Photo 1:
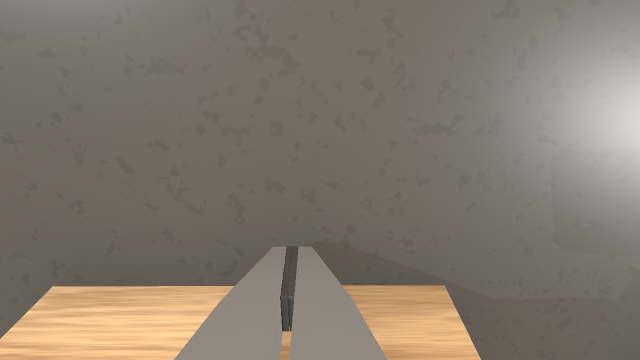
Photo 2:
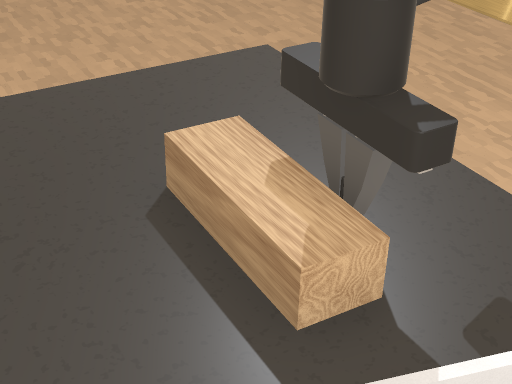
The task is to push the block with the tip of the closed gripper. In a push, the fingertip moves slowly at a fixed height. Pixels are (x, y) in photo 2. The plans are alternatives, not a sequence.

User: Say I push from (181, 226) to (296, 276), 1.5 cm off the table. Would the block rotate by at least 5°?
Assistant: Yes

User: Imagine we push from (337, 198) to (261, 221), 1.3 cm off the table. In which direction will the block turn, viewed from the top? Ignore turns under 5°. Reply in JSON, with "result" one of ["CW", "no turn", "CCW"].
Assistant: {"result": "no turn"}

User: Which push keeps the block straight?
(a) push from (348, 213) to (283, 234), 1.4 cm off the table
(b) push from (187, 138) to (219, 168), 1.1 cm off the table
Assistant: (b)

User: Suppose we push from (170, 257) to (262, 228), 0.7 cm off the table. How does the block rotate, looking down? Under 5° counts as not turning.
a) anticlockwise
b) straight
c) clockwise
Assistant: b

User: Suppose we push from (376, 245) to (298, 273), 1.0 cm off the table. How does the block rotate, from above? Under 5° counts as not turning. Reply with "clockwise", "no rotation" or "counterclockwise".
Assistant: clockwise
